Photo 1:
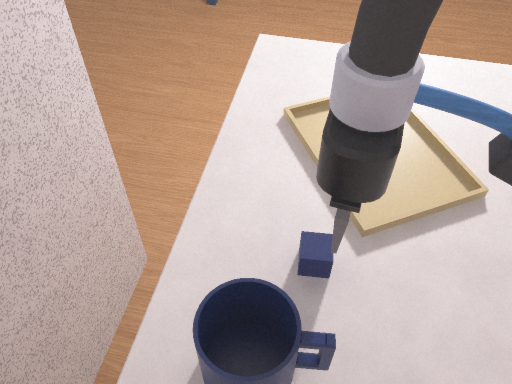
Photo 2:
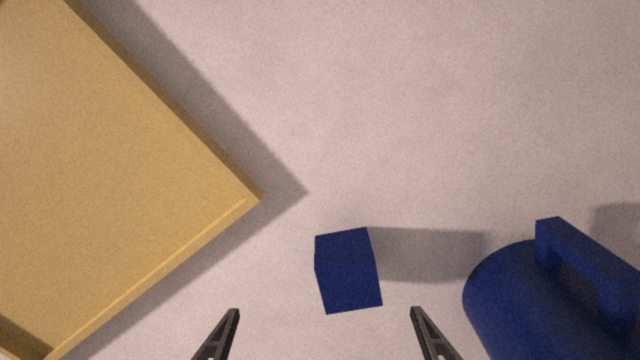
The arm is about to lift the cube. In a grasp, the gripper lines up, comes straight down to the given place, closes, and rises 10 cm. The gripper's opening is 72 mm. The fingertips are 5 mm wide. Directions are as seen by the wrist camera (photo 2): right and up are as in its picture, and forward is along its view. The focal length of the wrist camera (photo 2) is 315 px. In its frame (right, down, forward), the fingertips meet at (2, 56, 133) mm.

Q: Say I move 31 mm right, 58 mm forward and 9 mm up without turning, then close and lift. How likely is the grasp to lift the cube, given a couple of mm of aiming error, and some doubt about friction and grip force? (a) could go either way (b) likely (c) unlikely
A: a

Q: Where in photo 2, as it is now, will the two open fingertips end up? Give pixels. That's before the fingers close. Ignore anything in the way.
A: (314, 257) and (433, 255)

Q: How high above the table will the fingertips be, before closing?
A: 10 mm
